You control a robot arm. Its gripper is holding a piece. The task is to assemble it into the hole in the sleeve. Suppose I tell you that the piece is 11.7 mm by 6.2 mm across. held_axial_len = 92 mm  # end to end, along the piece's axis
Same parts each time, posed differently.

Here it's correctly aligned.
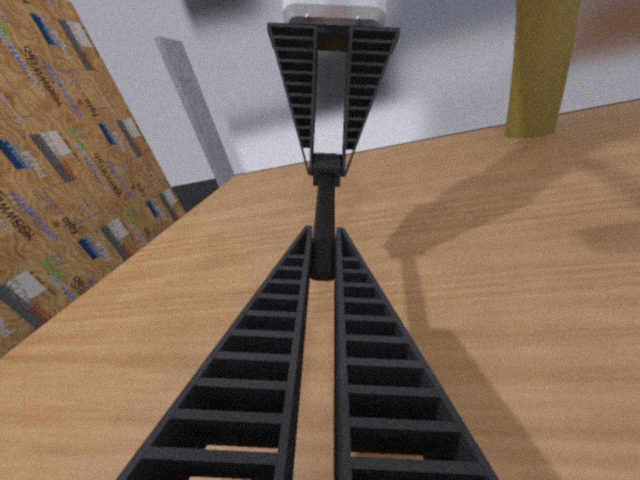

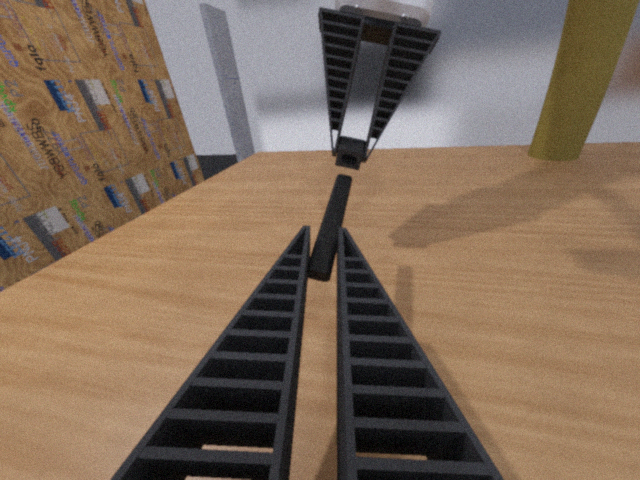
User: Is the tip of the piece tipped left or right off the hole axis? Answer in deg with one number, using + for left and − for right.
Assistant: -2
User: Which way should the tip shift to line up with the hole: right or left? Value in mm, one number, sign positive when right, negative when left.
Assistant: 0
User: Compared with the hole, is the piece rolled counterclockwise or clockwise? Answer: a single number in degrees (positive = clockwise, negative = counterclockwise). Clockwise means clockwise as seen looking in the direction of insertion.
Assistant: -2
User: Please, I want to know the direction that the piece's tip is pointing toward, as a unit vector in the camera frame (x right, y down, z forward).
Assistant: [0.19, -0.65, 0.73]

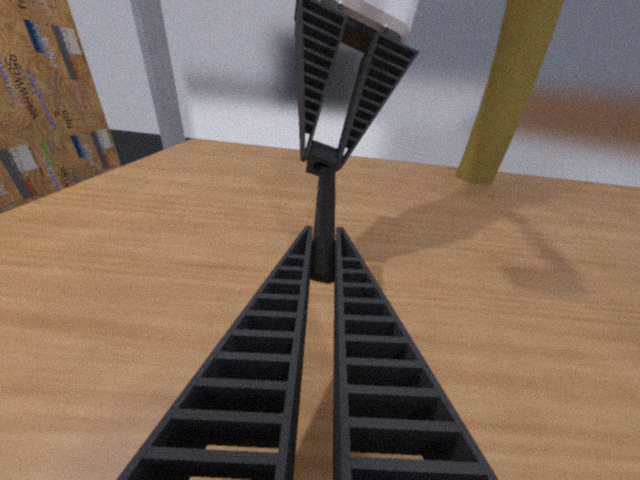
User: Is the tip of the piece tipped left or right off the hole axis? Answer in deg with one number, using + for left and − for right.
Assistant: -2
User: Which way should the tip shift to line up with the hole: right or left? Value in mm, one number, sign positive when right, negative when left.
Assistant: -4
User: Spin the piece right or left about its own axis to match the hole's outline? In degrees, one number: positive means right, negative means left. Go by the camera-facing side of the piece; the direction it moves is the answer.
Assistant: 2
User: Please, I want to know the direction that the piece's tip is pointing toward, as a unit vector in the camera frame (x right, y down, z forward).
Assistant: [0.04, -0.71, 0.70]
